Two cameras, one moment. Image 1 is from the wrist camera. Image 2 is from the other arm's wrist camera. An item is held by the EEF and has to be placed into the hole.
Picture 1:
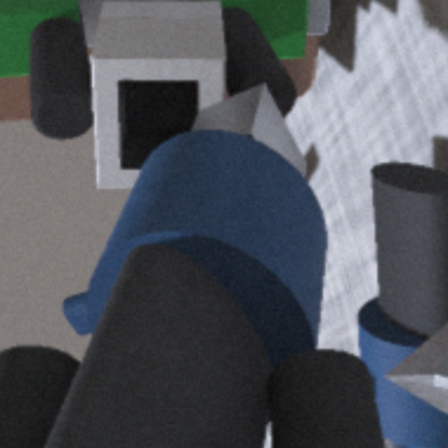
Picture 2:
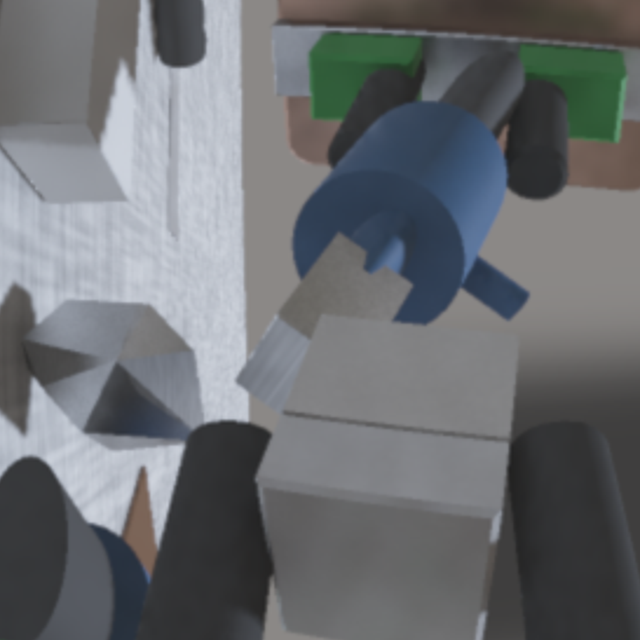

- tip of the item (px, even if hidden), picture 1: (254, 135)
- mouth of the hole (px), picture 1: (158, 126)
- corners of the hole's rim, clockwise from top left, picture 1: (117, 79), (199, 80), (197, 170), (120, 170)
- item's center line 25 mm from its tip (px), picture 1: (231, 222)
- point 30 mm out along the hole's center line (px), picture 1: (152, 241)
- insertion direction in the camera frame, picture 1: [0.03, -0.53, 0.85]
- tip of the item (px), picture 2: (292, 378)
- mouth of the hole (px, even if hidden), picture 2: (417, 409)
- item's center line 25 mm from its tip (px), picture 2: (372, 260)
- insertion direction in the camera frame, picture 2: [-0.20, 0.53, -0.82]
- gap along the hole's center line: 2 mm
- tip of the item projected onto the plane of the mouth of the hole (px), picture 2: (287, 392)
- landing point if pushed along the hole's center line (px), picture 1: (253, 127)

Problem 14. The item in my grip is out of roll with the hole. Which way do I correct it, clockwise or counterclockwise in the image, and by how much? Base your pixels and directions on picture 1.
Clockwise, by 30°.

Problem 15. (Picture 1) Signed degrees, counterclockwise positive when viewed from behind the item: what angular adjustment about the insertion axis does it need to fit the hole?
-30

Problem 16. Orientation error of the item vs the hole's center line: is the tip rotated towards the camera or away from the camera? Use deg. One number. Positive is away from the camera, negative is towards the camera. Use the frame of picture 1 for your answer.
3

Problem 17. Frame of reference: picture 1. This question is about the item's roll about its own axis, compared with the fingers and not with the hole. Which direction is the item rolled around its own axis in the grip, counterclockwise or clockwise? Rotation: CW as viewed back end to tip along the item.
counterclockwise

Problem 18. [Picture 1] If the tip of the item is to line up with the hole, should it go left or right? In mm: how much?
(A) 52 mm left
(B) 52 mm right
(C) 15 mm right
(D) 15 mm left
D

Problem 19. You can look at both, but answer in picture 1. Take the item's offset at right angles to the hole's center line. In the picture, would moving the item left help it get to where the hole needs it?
Yes

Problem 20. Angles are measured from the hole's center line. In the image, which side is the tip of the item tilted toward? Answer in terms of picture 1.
Right

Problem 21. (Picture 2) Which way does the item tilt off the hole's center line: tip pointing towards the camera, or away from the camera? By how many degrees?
5 degrees away
